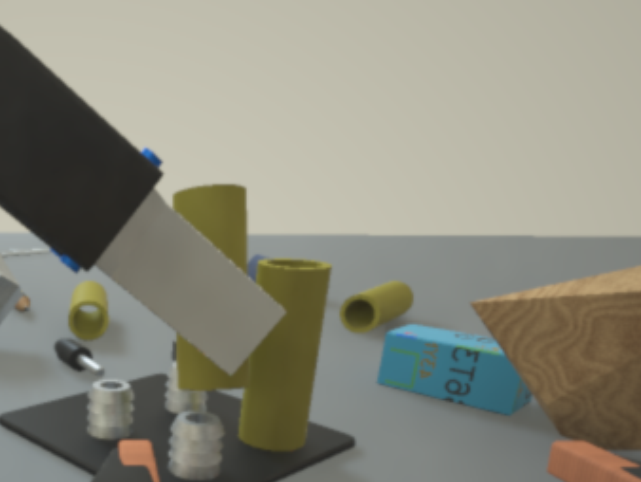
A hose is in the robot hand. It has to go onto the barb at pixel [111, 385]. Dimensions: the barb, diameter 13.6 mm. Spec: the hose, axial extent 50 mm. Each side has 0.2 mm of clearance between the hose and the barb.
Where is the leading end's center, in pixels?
[212, 387]
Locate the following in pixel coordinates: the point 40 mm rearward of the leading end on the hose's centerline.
[210, 232]
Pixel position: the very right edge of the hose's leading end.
[248, 386]
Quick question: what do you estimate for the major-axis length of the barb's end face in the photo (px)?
36 px
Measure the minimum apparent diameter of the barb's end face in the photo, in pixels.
12 px
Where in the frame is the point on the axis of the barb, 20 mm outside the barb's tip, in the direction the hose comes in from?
[113, 317]
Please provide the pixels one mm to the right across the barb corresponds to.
3.5
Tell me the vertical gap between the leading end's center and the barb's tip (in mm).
5.1 mm
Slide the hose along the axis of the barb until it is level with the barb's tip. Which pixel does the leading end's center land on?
[211, 406]
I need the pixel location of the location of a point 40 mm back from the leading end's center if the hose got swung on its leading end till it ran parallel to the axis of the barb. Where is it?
[227, 231]
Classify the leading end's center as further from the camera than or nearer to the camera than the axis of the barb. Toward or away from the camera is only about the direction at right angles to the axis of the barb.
nearer
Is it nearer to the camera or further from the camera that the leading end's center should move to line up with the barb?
further
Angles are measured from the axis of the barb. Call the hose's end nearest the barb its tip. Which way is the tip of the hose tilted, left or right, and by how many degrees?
Right, 5.1 degrees
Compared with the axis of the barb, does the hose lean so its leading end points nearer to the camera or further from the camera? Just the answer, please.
nearer
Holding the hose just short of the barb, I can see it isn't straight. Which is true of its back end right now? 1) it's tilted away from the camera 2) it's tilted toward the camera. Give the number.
1
